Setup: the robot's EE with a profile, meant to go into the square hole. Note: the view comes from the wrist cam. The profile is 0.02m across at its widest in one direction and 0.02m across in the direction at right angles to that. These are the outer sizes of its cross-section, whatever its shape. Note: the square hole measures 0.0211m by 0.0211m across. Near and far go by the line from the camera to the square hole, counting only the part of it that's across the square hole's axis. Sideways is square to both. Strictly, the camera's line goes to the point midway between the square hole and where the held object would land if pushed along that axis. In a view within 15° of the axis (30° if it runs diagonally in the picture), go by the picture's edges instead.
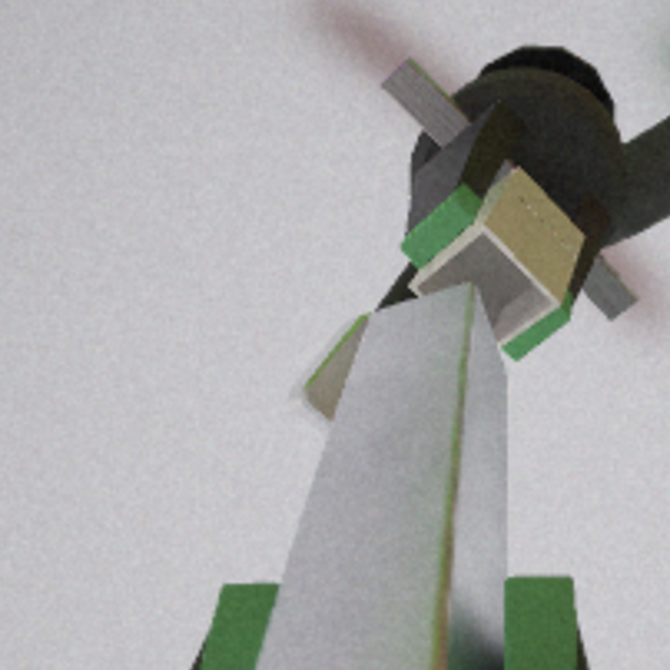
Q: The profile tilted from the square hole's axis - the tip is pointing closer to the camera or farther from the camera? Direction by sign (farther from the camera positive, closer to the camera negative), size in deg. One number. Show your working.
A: If it were straight, the profile would be seen about 38° from end-on
It's seen about 25° from end-on
Its back end leans 38 - 25 = 13° closer to the camera, so its tip points farther from the camera
Answer: +13
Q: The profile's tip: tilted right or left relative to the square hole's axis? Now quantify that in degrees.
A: 8° left
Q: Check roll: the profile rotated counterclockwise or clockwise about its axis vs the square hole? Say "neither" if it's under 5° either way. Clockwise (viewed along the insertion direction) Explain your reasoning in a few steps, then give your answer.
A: Across its tip, its midline runs from (387, 361) to (492, 330)
Matched to the square hole, that would run from (401, 380) to (479, 310)
So it's rolled about 26° clockwise
Answer: Clockwise
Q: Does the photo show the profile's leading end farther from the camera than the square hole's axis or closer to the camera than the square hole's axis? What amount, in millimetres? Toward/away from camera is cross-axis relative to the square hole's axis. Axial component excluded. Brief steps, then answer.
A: Tip at (439, 345), square hole at (483, 295)
Gap along the axis ≈ 29.5 mm
Pushed straight in, it lands at (479, 269)
Its miss has a component of 21.0 px closer to the camera
Scale that way ≈ 4.02 px/mm
Offset = 21.0 / 4.02 = 5.2 mm
Answer: 5.2 mm closer
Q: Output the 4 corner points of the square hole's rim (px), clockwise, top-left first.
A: (416, 287), (483, 232), (553, 303), (483, 352)
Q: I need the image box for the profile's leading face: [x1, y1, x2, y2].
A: [367, 280, 508, 407]
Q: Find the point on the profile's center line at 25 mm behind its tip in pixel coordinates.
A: (428, 413)
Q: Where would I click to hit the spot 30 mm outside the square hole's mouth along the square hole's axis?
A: (444, 375)
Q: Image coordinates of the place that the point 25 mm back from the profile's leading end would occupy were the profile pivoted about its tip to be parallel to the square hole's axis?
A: (395, 432)
